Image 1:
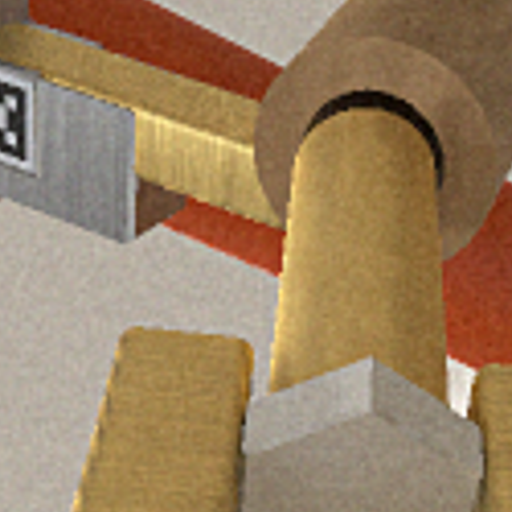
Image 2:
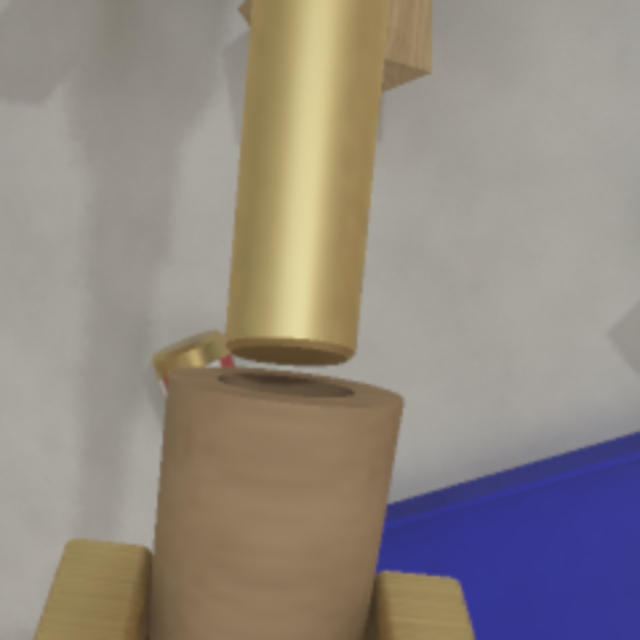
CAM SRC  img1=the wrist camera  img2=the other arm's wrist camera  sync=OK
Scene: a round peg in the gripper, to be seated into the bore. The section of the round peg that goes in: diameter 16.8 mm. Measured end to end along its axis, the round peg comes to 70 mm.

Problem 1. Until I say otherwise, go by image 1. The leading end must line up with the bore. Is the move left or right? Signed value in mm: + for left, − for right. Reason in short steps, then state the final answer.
Leading end at (364, 173), bore at (372, 161)
Gap along the axis ≈ 3.6 mm
Pushed straight in, it lands at (372, 161)
Its miss has a component of 0.0 px left
Scale that way ≈ 8.09 px/mm
Offset = 0.0 / 8.09 = 0.0 mm
Answer: 0.0

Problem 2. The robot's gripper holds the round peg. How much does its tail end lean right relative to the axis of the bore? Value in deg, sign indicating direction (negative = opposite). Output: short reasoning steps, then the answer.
Leading end at (364, 173)
50 mm back along its center line: (357, 397)
If it were straight, that would be at (218, 384)
The difference has a component of 135.9 px right
At about 10.33 px/mm, that's 135.9 / 10.33 = 13.2 mm
Its tail end leans asin(13.2 / 50) = 15° that way, so its leading end points left
Answer: 15
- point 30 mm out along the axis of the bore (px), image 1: (295, 272)
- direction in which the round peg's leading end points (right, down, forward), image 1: [0.07, -0.57, 0.82]
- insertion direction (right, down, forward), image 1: [0.33, -0.54, 0.77]
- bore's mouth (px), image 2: (285, 385)
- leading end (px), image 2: (289, 356)
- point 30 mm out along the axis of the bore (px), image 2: (318, 126)
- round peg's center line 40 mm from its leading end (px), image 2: (318, 24)
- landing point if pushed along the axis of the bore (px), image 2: (285, 385)
